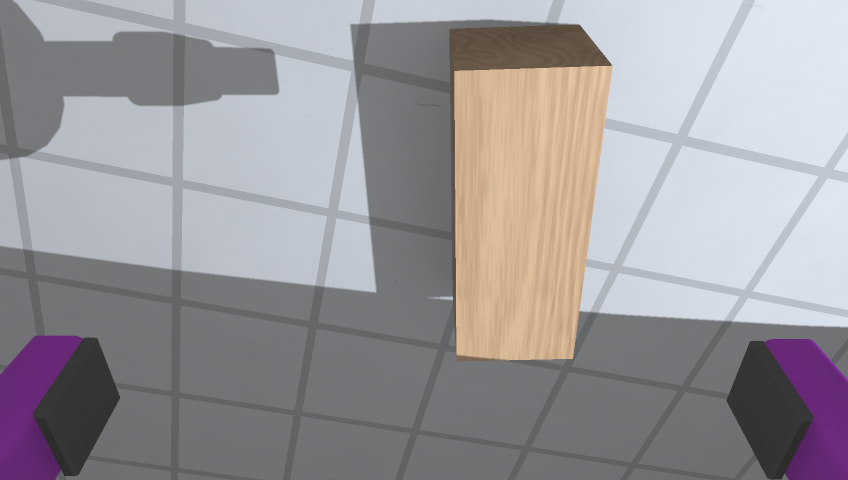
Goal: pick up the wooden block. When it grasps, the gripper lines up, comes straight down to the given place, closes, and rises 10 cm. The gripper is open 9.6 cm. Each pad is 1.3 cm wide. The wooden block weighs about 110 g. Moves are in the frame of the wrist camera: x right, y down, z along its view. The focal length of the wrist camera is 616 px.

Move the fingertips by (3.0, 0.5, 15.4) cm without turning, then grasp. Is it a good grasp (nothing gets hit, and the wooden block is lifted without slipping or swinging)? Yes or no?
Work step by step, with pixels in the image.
Open fingertips: (380, 301) and (617, 302)
Their height above the table: 1.0 cm
Way in: clear.
The fingers overlap it by 3.2 cm from their tips.
Width at the pads: 4.1 cm
Once gripped, the pads press on it head-on.
Weight: about 110 g
Center of mass: (514, 202), 5.2 cm horizontally from the middle of where it's gripped
The pads can hold that.
Answer: Yes
